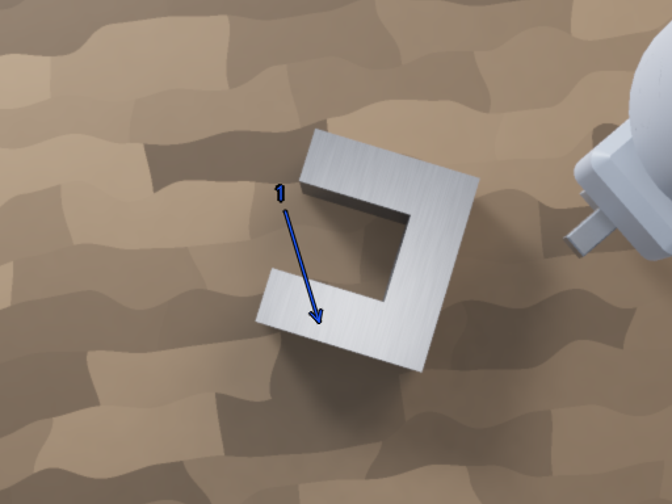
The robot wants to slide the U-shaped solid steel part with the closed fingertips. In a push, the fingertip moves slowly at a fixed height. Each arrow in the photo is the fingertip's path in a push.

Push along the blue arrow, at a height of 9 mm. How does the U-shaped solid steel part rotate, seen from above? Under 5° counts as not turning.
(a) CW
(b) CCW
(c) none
b
